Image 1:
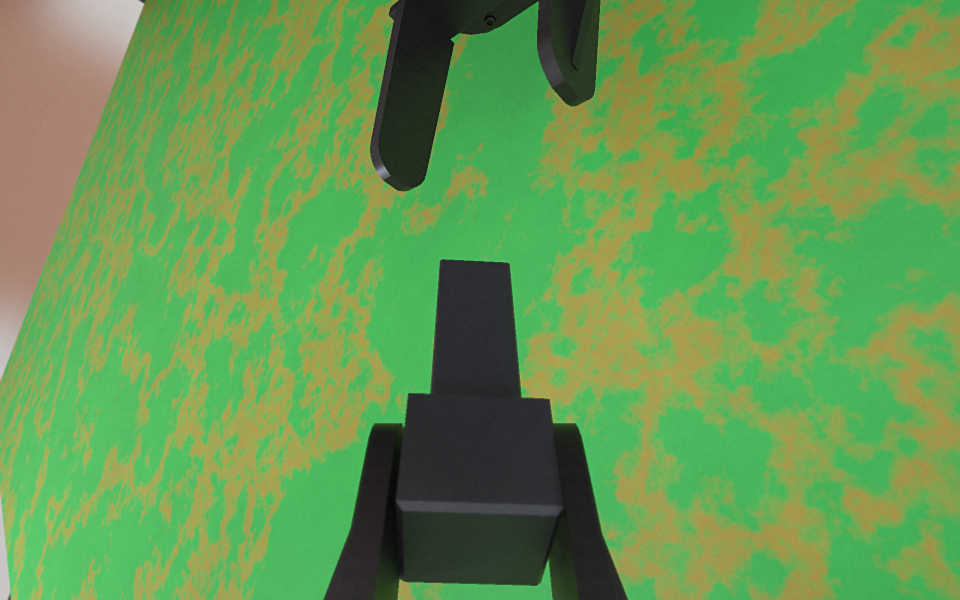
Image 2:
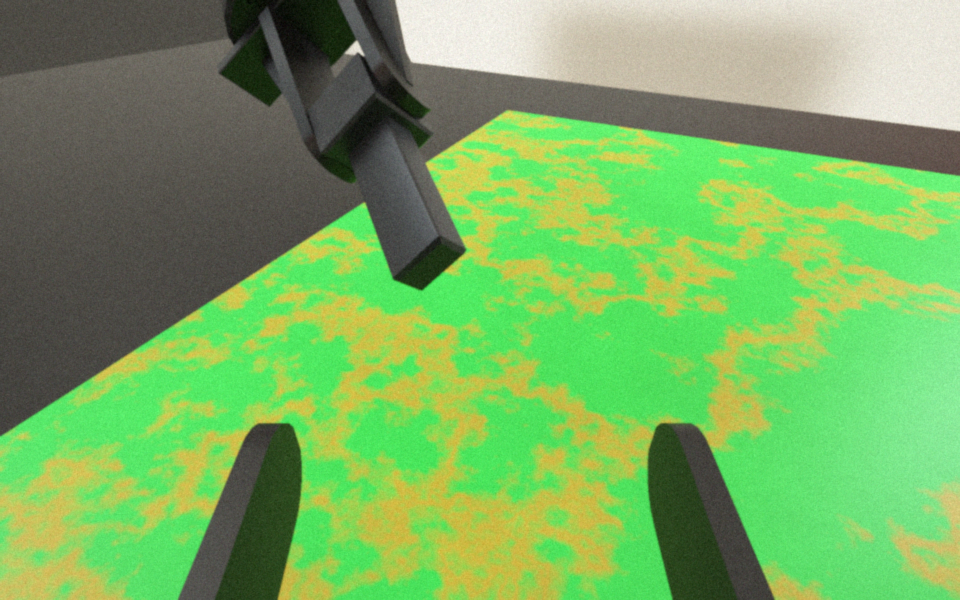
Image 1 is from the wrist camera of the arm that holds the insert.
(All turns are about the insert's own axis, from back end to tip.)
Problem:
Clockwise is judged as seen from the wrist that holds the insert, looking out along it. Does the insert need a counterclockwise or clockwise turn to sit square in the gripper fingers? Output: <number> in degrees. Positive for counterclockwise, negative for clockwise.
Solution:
4

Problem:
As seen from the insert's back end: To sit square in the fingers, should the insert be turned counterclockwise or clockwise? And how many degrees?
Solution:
Counterclockwise, 4 degrees

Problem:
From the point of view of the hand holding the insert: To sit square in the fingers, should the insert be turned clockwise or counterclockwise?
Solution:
Counterclockwise
